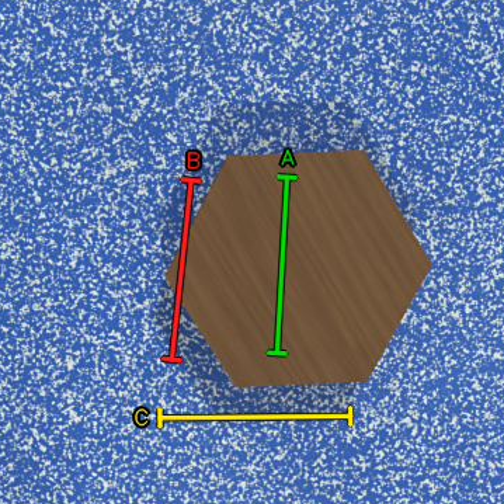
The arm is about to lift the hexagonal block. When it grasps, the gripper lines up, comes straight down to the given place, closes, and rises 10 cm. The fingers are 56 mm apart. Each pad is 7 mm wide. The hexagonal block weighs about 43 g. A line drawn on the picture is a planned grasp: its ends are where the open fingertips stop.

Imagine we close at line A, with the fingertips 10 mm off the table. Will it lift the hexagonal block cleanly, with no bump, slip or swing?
No.
